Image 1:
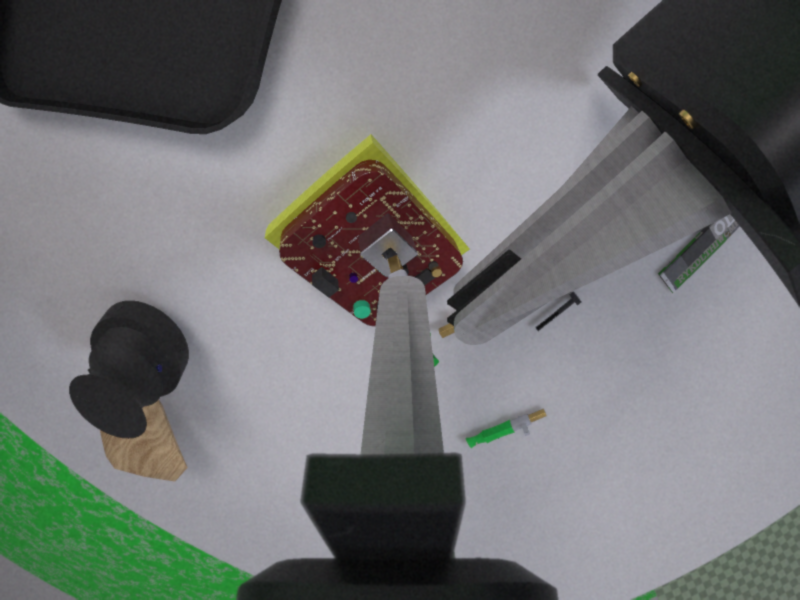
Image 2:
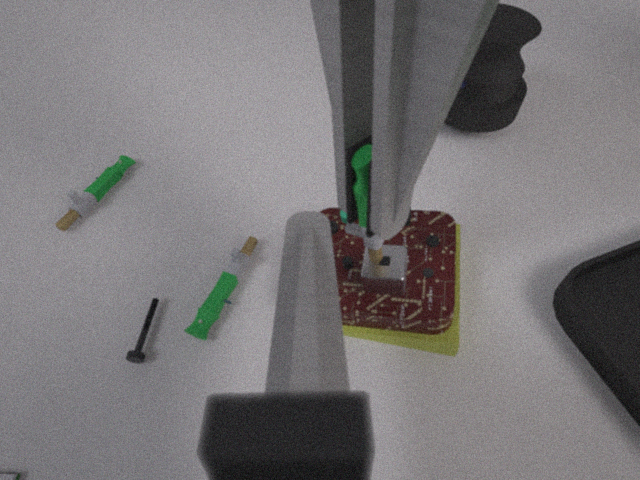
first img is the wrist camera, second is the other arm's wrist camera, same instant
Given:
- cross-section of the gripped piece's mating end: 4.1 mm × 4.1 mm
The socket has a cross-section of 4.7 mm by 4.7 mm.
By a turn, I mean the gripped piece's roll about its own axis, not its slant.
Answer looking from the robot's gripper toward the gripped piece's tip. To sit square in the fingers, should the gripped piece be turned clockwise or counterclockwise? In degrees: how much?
Clockwise, 21°
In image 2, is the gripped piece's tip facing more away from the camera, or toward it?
Away
